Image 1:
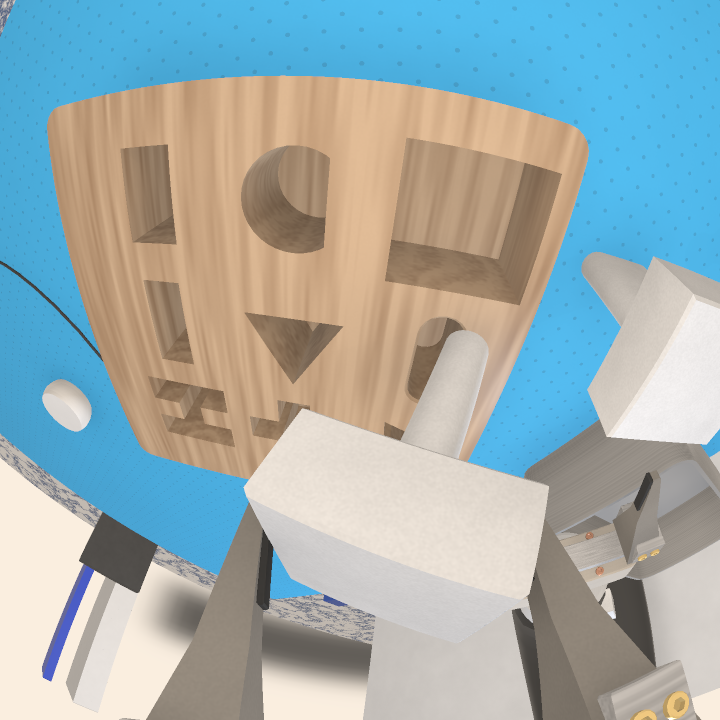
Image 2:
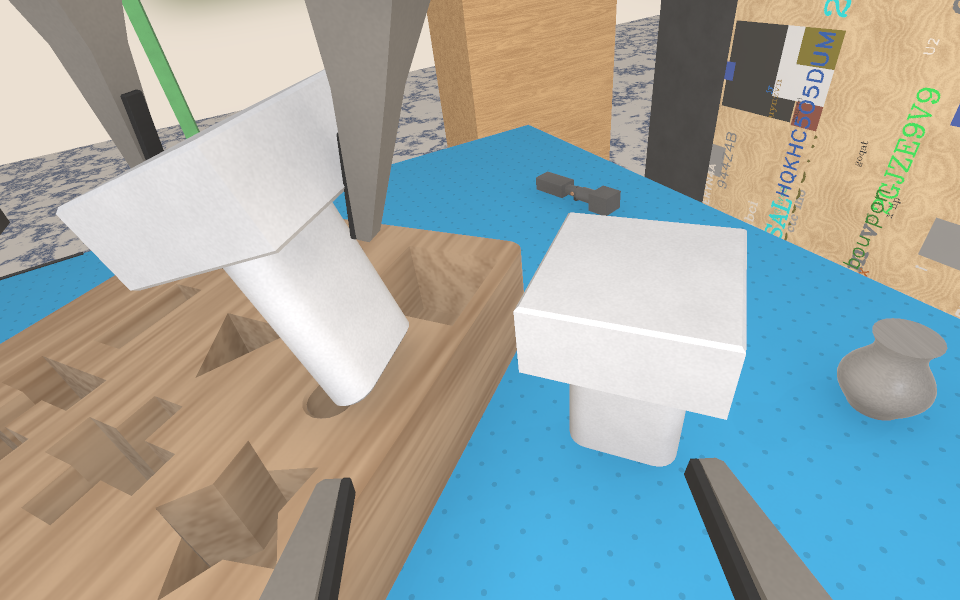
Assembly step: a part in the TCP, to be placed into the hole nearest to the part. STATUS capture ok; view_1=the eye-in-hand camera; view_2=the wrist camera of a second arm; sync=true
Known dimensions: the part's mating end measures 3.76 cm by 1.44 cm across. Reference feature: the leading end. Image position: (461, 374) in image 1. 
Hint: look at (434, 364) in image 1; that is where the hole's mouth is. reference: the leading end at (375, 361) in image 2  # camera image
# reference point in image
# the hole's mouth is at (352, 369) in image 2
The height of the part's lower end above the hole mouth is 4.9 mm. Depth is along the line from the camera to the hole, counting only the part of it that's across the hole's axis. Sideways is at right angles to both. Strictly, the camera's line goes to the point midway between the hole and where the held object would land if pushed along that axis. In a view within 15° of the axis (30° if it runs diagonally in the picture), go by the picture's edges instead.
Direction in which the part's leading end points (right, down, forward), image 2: [0.40, 0.77, 0.49]
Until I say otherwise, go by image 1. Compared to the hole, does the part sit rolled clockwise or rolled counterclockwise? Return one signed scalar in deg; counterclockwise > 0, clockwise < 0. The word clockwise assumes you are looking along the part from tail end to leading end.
6
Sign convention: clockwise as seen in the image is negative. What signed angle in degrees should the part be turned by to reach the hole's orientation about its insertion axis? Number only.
-6
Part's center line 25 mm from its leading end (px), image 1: (442, 426)
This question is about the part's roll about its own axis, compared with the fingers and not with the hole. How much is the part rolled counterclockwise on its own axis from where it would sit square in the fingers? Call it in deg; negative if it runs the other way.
0
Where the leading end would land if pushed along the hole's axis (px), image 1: (460, 364)
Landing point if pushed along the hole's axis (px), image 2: (379, 372)
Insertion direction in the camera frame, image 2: [0.11, 0.80, 0.59]
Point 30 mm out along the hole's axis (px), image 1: (437, 430)
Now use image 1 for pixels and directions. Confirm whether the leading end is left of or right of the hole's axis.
Right
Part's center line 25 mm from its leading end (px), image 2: (331, 300)
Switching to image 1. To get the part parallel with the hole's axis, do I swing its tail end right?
Yes
